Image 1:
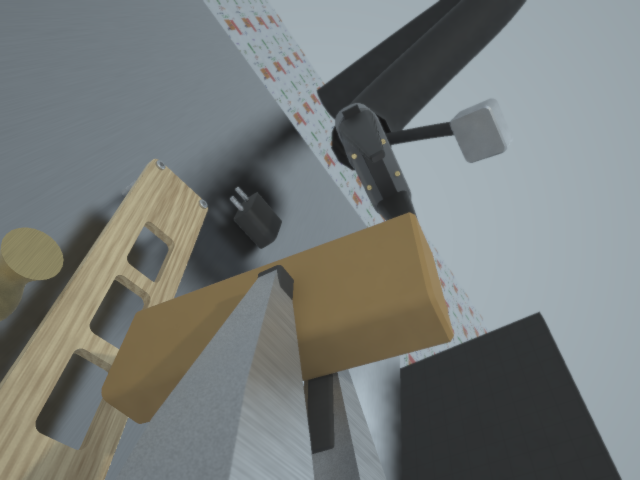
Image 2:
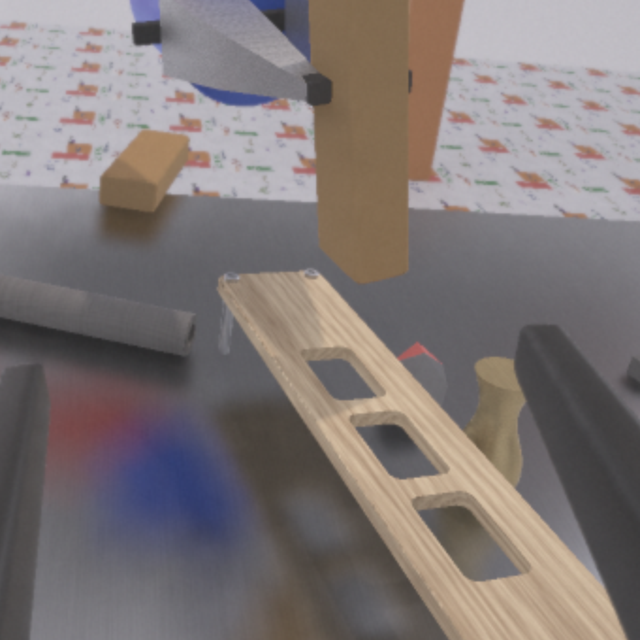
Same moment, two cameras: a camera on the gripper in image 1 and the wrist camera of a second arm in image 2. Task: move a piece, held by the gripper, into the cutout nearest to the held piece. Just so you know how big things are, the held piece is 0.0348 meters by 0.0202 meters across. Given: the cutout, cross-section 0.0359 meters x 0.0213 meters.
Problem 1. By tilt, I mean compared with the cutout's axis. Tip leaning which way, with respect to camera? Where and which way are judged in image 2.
Away from the camera.
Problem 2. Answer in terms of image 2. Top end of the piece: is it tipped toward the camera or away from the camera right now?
toward
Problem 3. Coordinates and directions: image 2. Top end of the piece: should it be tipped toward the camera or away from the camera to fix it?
away
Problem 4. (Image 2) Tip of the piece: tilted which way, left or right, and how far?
9.7° to the right
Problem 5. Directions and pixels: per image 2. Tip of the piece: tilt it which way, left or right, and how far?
9.7° to the left
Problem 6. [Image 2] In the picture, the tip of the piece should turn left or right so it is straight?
left
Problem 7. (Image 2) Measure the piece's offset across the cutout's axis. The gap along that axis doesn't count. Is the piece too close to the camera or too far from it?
Too far
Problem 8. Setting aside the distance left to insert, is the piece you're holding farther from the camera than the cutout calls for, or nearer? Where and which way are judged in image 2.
Farther
